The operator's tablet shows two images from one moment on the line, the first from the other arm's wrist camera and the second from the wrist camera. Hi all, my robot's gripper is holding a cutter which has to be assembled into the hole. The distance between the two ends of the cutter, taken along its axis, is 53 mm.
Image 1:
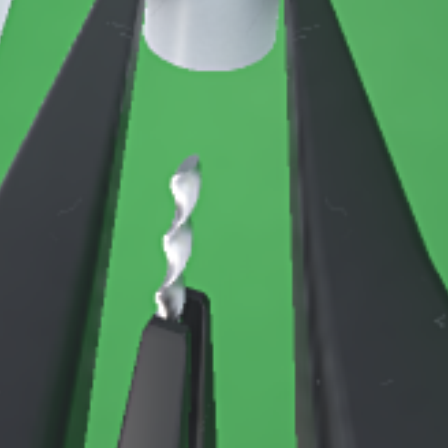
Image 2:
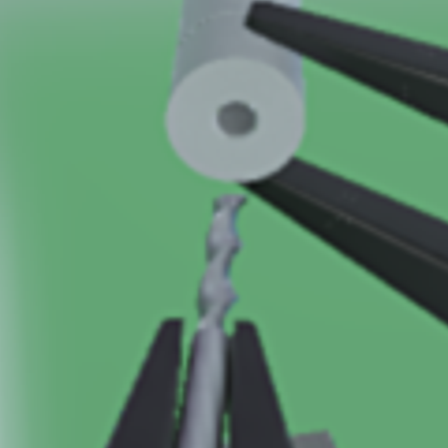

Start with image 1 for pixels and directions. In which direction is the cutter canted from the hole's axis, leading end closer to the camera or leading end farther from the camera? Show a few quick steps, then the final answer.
Leading end at (188, 163)
20 mm back along its center line: (173, 271)
If it were straight, that would be at (177, 277)
The difference has a component of 5.8 px farther from the camera
At about 5.46 px/mm, that's 5.8 / 5.46 = 1.1 mm
Its rear end leans asin(1.1 / 20) = 3° that way, so its leading end points closer to the camera
So: Closer
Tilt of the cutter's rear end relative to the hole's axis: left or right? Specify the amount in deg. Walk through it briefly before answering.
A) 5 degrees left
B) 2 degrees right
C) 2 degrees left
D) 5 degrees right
Leading end at (188, 163)
20 mm back along its center line: (173, 271)
If it were straight, that would be at (177, 277)
The difference has a component of 4.6 px left
At about 6.86 px/mm, that's 4.6 / 6.86 = 0.7 mm
Its rear end leans asin(0.7 / 20) = 2° that way, so its leading end points right
So: C
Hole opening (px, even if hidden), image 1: (210, 30)
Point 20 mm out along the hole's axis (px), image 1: (198, 153)
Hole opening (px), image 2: (236, 120)
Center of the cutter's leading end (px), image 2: (230, 201)
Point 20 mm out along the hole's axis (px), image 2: (232, 201)
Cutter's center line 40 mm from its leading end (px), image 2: (203, 412)
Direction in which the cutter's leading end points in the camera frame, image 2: [-0.05, -0.30, 0.95]
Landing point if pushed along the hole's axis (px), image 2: (234, 111)
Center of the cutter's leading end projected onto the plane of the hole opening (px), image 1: (202, 27)
